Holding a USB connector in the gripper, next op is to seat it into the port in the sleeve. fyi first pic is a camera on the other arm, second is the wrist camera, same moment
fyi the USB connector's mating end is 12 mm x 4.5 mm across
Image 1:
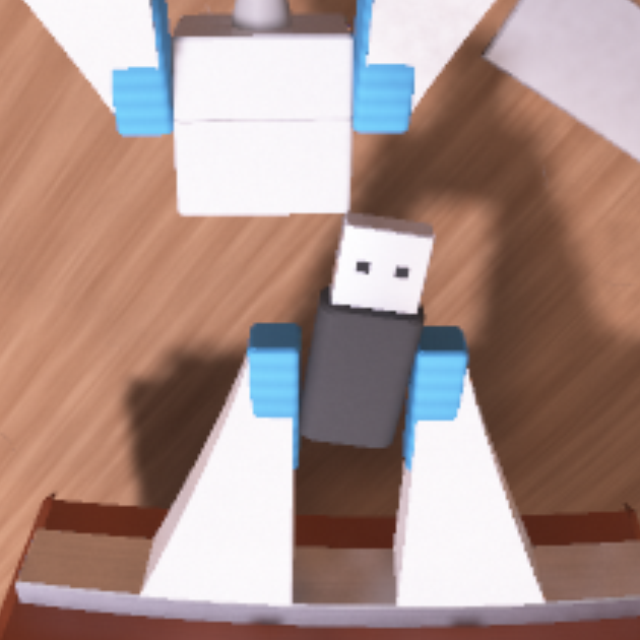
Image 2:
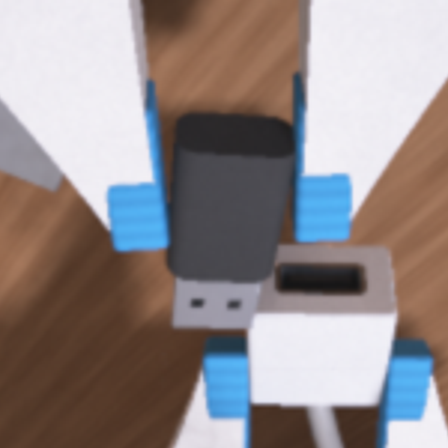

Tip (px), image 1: (389, 224)
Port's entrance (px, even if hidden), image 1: (264, 192)
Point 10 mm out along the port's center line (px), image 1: (264, 256)
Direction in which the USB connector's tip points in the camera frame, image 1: [0.13, -0.90, -0.41]
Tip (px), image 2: (212, 317)
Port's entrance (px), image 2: (321, 278)
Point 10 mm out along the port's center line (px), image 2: (324, 233)
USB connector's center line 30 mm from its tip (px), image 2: (232, 161)
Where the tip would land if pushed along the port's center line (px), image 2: (212, 321)
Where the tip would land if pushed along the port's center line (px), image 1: (389, 217)

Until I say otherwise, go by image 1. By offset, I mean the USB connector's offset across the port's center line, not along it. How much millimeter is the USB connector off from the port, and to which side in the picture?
17 mm to the right

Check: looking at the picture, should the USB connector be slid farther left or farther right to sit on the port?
Farther left

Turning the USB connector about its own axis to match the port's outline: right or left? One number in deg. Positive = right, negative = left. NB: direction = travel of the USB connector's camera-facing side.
4.4

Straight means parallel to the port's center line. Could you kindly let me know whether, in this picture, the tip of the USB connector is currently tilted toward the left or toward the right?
The tip is tilted toward the right.

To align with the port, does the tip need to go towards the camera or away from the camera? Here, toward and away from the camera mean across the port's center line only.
Away

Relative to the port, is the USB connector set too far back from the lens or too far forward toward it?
Too far forward toward the lens, 8 mm.
